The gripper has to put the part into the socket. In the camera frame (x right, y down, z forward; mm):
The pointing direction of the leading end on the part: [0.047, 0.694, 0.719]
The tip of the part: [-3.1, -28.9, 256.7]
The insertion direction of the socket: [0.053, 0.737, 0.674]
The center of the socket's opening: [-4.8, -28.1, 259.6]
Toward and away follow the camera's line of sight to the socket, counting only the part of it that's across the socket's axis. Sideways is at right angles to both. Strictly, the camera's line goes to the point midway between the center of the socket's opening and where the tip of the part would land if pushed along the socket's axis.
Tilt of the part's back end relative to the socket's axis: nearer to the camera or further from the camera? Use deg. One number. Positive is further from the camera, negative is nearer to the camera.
-4
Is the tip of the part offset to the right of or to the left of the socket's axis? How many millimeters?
2 mm right
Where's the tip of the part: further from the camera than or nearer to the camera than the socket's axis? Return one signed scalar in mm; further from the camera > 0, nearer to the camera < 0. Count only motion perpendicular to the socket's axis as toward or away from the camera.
-2
